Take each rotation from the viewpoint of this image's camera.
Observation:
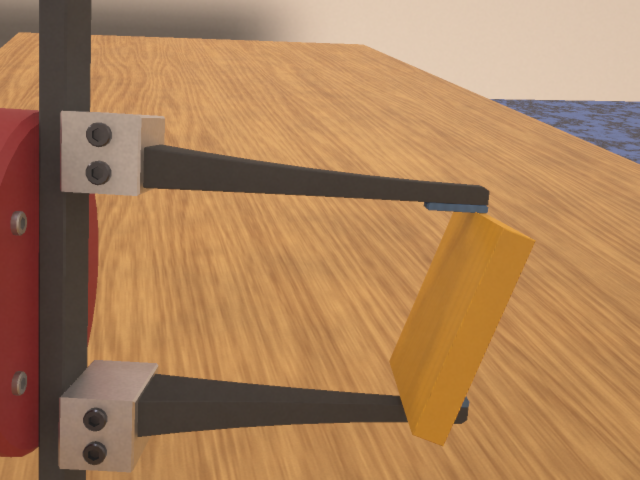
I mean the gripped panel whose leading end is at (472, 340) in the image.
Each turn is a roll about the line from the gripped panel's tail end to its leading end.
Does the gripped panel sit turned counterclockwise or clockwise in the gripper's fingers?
clockwise
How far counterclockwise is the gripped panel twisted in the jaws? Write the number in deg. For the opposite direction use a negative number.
-18
